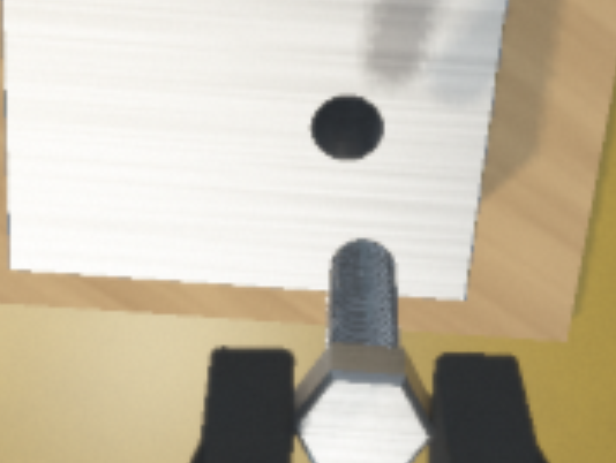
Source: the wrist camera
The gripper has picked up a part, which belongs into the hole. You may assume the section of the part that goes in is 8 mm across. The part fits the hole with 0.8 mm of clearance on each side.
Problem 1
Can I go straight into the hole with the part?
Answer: No. Swing the part's back end 5° farther from the camera, pivoting on its tip. Move the part 1.6 mm left and 7.2 mm closer to the camera. Then slide it straight in.
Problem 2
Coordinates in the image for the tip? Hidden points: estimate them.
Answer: (362, 267)
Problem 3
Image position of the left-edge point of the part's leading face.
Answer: (330, 267)
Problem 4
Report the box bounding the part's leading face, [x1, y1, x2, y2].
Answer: [330, 237, 395, 296]
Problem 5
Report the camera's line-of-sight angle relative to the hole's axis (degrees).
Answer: 26°
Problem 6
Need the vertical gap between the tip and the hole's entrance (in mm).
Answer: 22.4 mm
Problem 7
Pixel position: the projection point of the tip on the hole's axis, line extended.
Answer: (347, 214)
